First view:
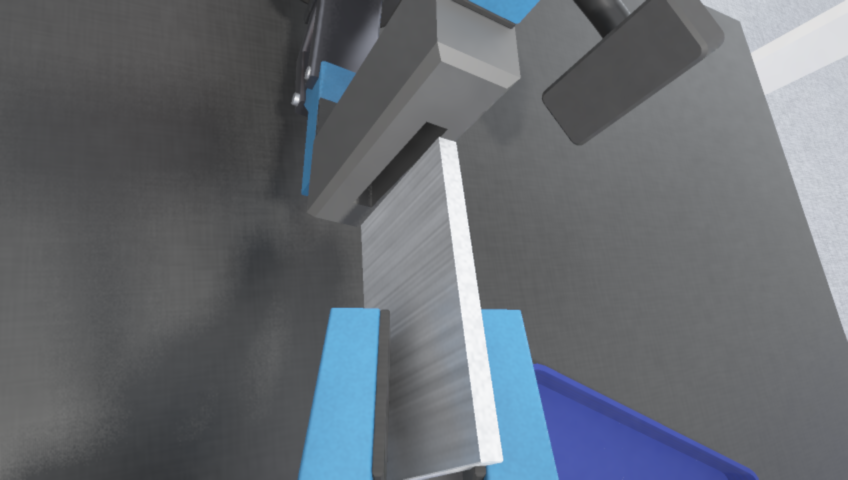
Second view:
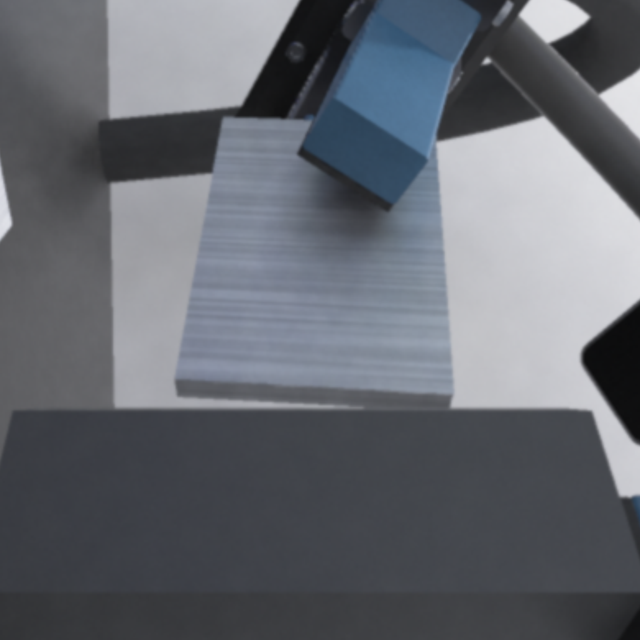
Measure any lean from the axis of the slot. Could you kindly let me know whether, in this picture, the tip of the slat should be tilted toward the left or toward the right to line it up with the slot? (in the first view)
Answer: The tip should be tilted toward the right.
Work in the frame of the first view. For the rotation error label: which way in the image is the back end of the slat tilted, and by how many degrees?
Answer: Right, 4°
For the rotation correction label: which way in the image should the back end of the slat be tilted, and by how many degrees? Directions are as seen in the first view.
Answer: Left, 4°
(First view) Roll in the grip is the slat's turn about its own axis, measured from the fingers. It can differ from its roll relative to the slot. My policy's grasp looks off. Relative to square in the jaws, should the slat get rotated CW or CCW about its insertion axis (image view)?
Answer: CCW
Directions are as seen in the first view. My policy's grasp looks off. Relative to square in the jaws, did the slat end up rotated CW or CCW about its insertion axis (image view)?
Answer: CW
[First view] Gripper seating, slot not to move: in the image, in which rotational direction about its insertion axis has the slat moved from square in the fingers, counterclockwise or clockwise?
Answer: Clockwise
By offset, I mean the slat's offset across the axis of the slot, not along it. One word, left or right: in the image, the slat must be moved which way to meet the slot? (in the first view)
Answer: left
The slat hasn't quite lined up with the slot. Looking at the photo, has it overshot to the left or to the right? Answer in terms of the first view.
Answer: It has overshot to the right.
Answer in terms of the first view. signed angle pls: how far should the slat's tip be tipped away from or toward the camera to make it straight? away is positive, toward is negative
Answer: -3°
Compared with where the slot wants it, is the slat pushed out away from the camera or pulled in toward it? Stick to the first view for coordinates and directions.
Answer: Pulled in
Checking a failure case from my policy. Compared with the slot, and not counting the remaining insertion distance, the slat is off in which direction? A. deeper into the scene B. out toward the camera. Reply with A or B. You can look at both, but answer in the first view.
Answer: B
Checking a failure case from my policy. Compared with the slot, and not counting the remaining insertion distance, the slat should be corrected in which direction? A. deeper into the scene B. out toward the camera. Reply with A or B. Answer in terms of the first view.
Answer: A
